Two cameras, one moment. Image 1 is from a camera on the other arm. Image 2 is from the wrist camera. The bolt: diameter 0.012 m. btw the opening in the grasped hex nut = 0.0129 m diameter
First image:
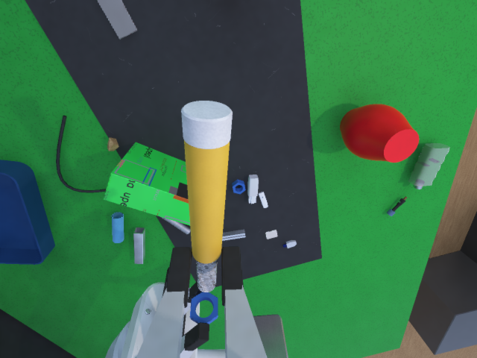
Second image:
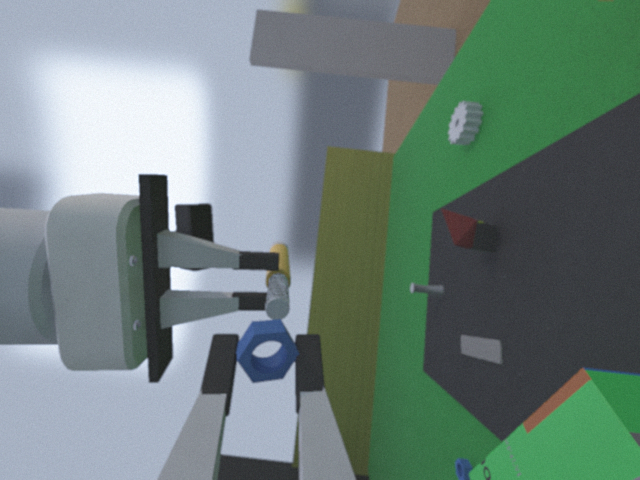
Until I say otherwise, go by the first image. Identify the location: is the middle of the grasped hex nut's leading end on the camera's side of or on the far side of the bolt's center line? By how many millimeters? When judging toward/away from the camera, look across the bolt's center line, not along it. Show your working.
The first image: leading end at [204, 307], bolt at [206, 283]
The second image: leading end at [265, 342], bolt at [277, 309]
Let g be the gap along the axis, d the offset away from the first image's camera, and s the offset to the right in the first image
s ≈ -1.7 mm
In the first image it looks 14.9 mm out along the axis: 0.43 g - 0.9 d - 0.01 s = 14.9
In the second image it looks -4.3 mm across the axis (right is positive): 1.0 d + 0.07 s = -4.3
Solving: g = 25.9 mm, d = -4.2 mm
Answer: 4.2 mm to the camera's side

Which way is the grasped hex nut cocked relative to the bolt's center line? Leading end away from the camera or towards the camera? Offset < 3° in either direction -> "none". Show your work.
Leading end at [204, 307]
10 mm back along its center line: [204, 309]
If it were straight, that would be at [204, 312]
The difference has a component of 2.6 px away from the camera
At about 1.49 px/mm, that's 2.6 / 1.49 = 1.7 mm
Its rear end leans asin(1.7 / 10) = 10° that way, so its leading end points towards the camera
Answer: towards
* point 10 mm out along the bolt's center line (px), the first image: [206, 290]
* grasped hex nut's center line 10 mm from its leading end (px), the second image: [269, 357]
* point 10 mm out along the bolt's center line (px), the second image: [277, 319]
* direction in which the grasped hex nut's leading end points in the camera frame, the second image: [-0.30, -0.21, 0.93]
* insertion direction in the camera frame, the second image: [-0.13, -0.21, 0.97]
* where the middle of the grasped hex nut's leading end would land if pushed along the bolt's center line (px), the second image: [268, 312]
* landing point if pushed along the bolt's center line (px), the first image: [204, 290]

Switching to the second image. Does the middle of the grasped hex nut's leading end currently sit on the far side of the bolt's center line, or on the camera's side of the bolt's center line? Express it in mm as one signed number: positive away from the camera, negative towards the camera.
1.6
